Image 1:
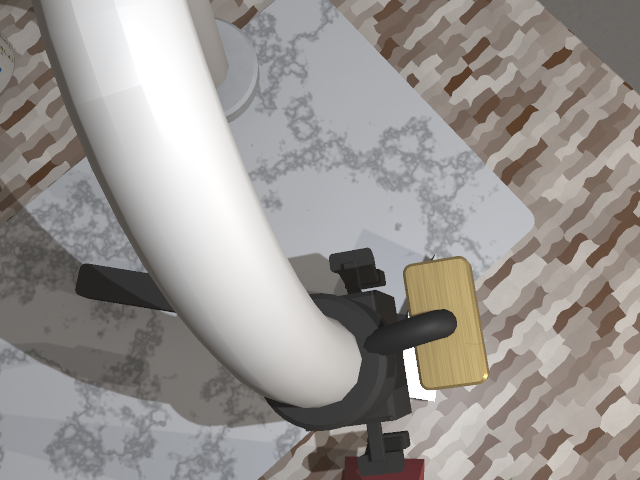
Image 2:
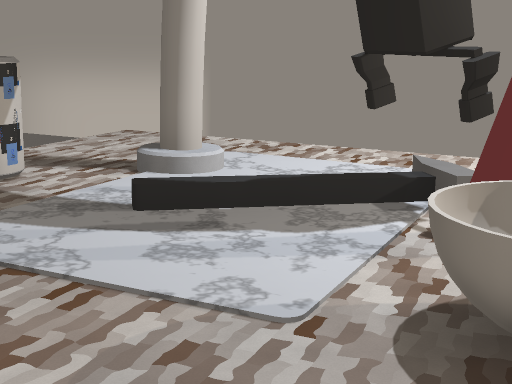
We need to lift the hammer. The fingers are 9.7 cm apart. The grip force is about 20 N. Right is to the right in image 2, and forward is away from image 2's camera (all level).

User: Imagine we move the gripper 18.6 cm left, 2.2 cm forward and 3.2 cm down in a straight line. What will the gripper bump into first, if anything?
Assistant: Nothing
